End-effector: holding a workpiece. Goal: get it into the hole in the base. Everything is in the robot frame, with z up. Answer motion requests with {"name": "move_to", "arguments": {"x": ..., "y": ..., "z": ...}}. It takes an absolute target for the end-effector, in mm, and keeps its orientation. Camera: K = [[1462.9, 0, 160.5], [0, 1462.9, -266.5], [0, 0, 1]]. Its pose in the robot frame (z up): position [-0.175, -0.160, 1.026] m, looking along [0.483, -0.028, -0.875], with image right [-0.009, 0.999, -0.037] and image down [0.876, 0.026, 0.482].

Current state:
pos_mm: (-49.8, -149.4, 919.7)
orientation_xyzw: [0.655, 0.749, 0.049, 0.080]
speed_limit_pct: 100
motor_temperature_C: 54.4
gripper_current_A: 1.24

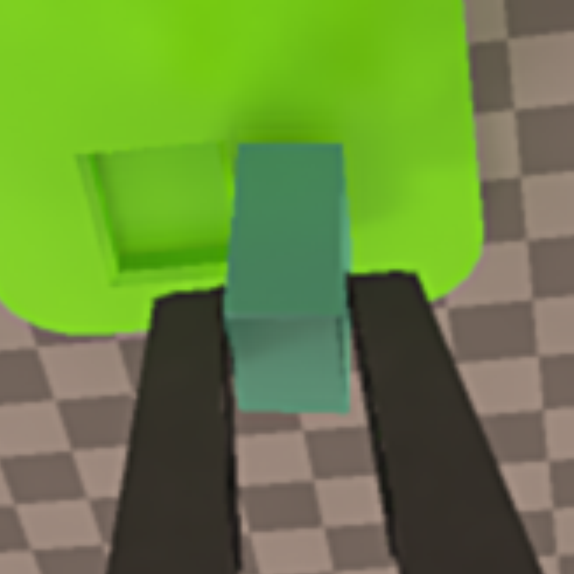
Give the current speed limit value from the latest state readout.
100%

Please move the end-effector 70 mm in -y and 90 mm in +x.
{"name": "move_to", "arguments": {"x": 40.2, "y": -219.4, "z": 919.7}}

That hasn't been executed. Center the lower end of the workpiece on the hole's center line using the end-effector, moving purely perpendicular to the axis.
{"name": "move_to", "arguments": {"x": -43.8, "y": -164.2, "z": 919.7}}
